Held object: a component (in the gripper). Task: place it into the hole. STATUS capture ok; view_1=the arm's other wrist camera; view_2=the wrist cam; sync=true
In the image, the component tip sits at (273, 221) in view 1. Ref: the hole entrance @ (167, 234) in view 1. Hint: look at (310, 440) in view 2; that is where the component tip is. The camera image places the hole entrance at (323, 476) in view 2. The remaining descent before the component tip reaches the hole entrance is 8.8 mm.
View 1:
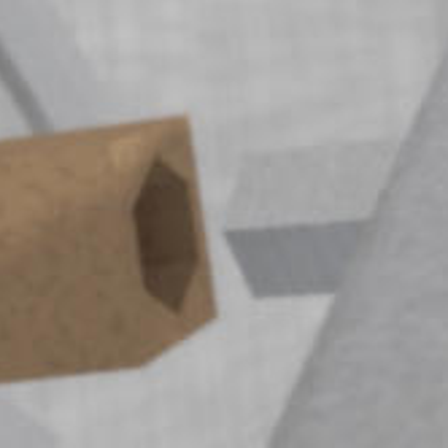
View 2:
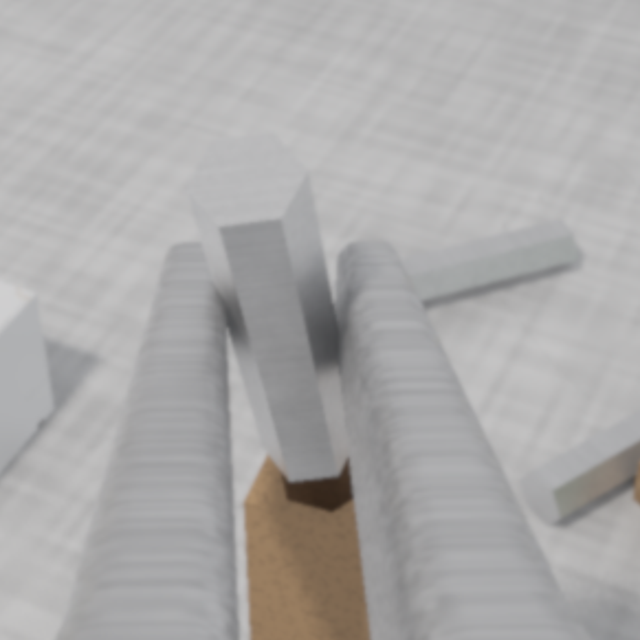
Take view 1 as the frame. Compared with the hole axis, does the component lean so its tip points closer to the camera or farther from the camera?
farther
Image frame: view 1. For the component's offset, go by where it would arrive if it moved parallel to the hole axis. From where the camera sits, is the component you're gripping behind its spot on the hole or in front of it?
In front
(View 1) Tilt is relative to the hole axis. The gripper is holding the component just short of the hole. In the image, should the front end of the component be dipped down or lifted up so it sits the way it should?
down
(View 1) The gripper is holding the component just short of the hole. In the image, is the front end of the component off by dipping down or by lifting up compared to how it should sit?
up
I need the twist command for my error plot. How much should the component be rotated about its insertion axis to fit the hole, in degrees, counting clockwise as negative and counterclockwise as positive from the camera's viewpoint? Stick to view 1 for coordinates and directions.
-23.3°
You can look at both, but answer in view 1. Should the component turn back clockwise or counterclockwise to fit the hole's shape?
clockwise
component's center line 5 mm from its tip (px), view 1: (335, 216)
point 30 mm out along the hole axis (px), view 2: (323, 278)
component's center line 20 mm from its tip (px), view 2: (287, 347)
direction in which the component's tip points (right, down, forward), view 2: [0.14, 0.56, 0.82]
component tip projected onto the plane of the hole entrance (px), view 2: (310, 494)
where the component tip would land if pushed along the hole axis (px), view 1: (147, 237)
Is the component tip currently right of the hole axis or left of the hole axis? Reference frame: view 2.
left
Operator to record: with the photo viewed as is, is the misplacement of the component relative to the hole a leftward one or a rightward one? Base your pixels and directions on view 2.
Leftward
